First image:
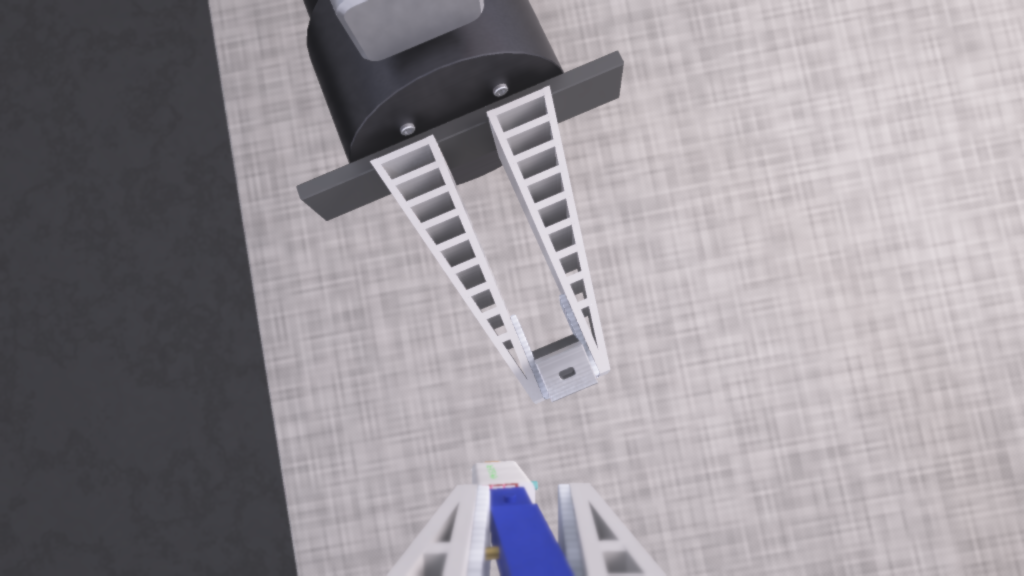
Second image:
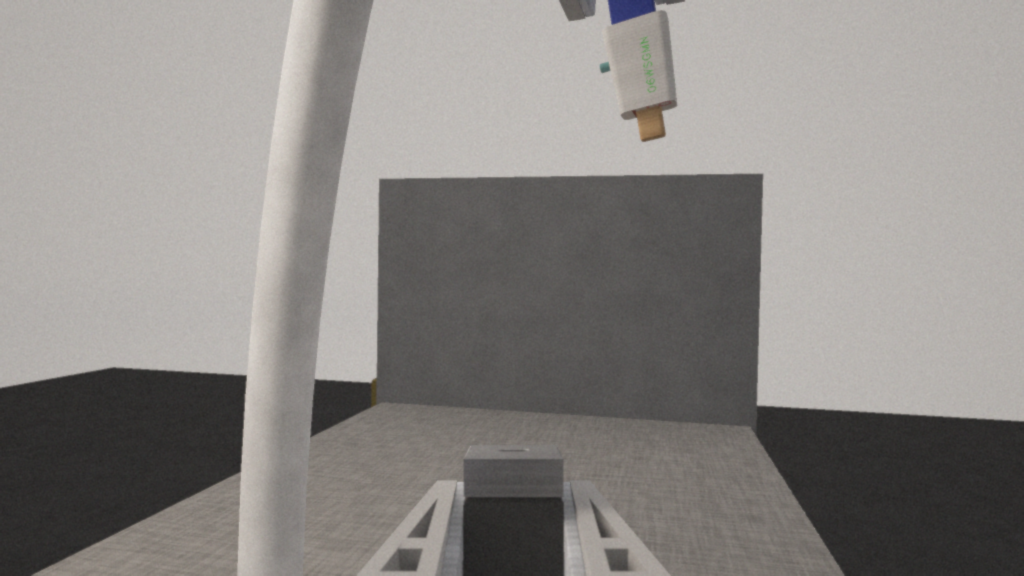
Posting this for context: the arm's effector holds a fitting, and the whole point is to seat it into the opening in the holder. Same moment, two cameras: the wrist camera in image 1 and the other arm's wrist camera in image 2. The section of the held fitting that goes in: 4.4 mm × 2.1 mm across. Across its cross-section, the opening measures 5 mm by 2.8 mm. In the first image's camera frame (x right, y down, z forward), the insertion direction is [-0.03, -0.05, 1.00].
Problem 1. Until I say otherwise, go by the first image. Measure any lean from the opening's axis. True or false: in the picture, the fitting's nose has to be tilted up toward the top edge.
True
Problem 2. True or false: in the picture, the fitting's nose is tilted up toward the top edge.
False
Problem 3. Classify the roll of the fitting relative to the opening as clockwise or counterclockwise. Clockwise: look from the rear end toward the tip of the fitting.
Clockwise
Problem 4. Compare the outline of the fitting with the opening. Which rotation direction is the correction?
Counterclockwise
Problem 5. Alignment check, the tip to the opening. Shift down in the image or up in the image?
Up
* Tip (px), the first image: (492, 465)
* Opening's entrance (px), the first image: (567, 373)
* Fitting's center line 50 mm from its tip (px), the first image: (530, 566)
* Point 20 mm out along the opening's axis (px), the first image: (575, 387)
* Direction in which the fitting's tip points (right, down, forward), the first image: [-0.14, 0.00, 0.99]
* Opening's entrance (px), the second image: (513, 450)
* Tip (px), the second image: (653, 138)
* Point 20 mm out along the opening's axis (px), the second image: (513, 329)
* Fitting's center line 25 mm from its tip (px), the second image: (631, 5)
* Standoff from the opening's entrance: 53.6 mm
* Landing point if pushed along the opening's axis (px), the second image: (661, 449)
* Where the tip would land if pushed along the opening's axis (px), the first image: (493, 406)
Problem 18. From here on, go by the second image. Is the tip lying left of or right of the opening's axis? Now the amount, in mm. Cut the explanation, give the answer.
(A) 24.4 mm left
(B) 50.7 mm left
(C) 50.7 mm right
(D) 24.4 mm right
D
